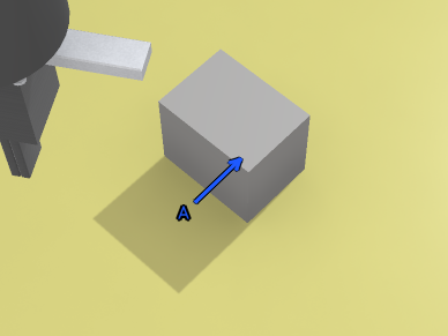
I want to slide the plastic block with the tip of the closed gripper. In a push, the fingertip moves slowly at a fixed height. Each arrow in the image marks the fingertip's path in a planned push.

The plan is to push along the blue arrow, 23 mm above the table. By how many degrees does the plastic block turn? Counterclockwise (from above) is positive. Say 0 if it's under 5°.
23
